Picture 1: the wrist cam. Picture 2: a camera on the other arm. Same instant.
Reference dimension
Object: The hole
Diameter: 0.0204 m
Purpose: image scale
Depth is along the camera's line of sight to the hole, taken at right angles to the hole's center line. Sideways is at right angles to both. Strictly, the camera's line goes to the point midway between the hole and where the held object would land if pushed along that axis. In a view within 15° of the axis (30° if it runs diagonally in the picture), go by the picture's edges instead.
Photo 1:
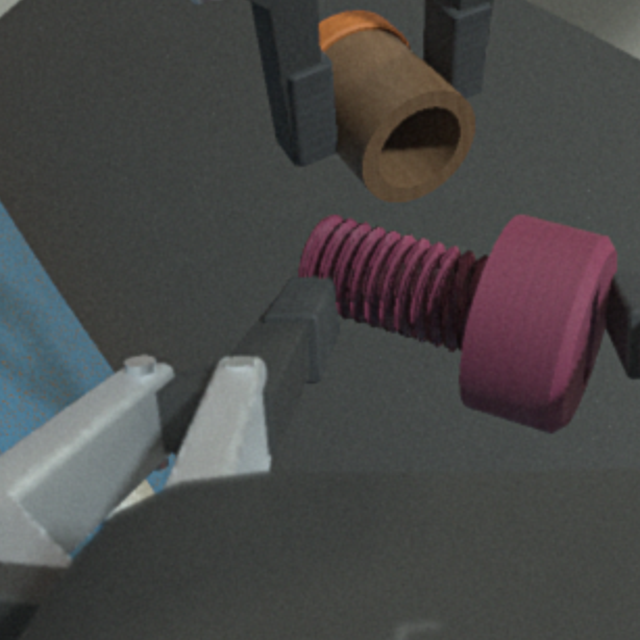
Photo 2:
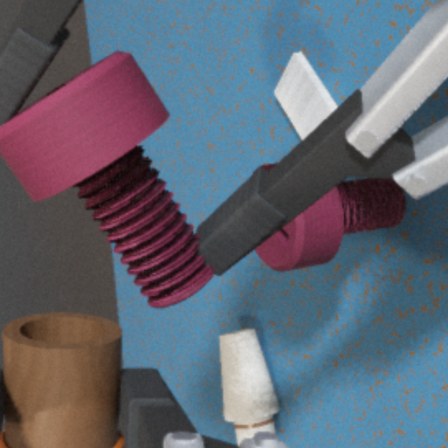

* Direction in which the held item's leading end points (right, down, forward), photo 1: [-0.92, -0.26, 0.28]
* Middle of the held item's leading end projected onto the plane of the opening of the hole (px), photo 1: (301, 235)
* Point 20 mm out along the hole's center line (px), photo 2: (63, 246)
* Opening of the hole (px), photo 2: (62, 329)
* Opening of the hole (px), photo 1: (420, 148)
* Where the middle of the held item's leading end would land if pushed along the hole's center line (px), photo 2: (181, 319)
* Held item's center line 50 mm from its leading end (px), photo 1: (556, 328)
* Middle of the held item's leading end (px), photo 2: (183, 286)

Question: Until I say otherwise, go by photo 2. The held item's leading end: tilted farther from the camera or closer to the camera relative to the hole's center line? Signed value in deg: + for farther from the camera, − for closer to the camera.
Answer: 6
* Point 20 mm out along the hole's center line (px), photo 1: (474, 202)

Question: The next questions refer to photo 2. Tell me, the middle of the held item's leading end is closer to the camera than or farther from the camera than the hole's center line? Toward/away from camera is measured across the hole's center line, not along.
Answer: Farther

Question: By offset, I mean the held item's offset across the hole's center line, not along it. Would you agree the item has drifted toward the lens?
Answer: No
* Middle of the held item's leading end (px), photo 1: (320, 260)

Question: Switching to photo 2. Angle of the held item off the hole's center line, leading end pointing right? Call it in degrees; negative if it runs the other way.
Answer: 33

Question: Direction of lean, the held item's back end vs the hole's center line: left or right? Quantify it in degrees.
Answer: Left, 33°

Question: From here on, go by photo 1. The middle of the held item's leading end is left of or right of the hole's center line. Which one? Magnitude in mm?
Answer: Left, 30.9 mm

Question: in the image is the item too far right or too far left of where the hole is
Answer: too far left
